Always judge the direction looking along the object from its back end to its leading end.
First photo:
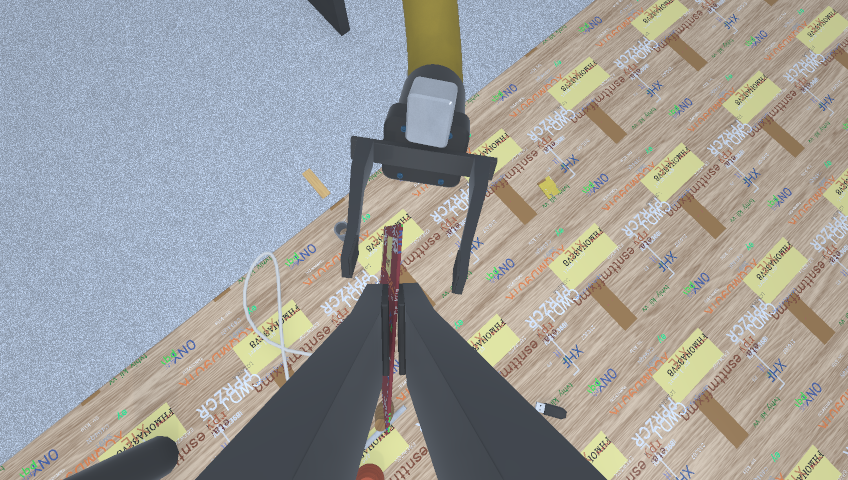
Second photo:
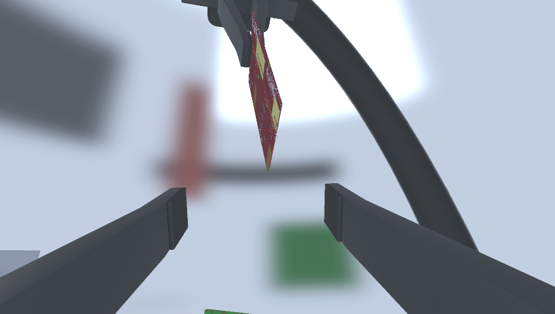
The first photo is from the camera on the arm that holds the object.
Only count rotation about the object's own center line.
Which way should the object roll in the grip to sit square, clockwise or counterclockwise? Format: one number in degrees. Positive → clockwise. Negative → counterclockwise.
-5
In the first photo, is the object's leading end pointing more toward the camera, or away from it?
Away
